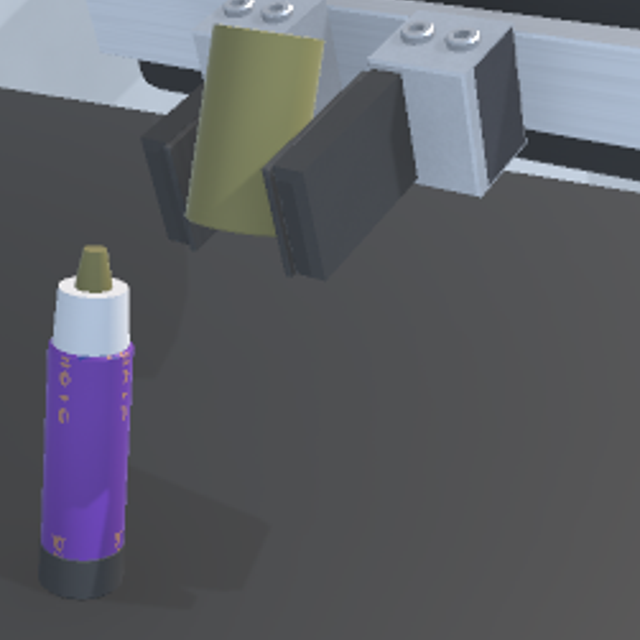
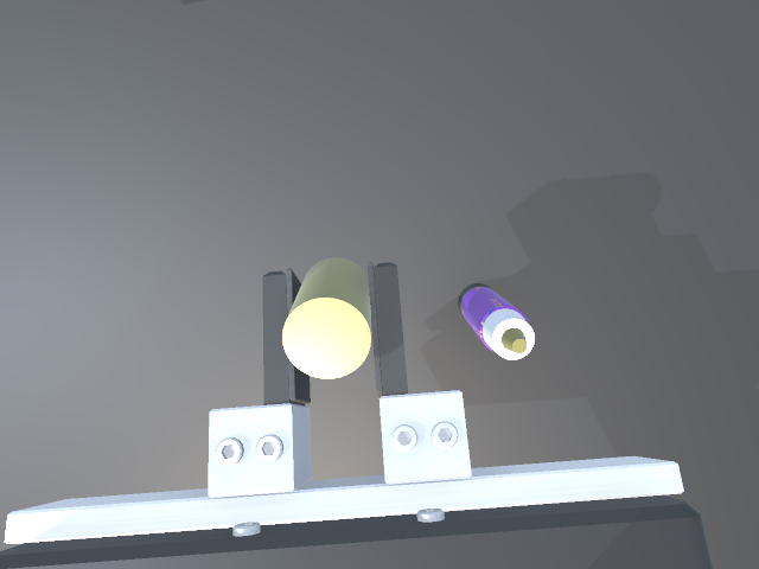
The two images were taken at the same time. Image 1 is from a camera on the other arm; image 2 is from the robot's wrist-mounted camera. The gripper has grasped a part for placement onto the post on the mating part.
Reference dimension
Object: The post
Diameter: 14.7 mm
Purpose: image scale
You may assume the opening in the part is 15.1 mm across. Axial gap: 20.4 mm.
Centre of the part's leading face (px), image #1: (239, 225)
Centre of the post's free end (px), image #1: (95, 248)
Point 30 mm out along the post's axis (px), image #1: (102, 92)
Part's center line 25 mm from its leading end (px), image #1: (264, 63)
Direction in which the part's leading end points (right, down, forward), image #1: [-0.15, 0.98, 0.10]
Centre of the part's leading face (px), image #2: (336, 290)
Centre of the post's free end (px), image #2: (519, 346)
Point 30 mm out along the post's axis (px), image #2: (553, 380)
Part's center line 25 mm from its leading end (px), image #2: (328, 329)
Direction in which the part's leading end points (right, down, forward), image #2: [-0.02, -0.30, 0.95]
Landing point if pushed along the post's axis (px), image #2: (343, 278)
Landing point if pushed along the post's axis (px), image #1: (231, 350)

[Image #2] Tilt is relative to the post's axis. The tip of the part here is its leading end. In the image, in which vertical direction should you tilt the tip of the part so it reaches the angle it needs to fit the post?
Down

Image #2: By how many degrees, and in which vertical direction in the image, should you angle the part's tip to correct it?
9° down

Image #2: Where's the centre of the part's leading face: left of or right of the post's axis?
Left

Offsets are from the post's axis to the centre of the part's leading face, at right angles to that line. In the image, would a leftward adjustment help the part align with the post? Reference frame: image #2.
No

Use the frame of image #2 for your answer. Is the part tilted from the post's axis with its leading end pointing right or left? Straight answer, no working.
Left

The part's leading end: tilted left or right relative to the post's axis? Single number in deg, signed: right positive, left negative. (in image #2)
-2

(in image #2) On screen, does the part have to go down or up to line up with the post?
Down

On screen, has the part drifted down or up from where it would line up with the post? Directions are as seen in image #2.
Up
